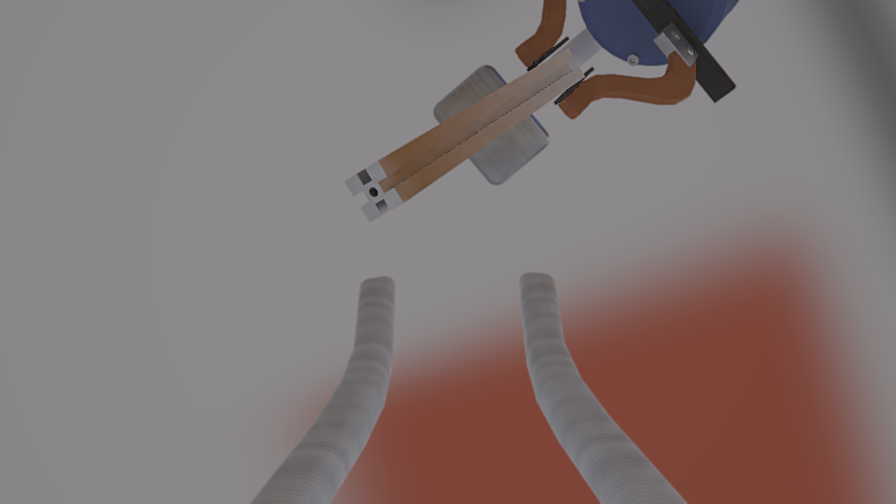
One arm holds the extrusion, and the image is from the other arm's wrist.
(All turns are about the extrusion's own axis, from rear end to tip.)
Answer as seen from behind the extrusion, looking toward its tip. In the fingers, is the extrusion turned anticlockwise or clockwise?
anticlockwise
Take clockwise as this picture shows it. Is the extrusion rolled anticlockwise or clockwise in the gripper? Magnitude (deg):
9 degrees clockwise
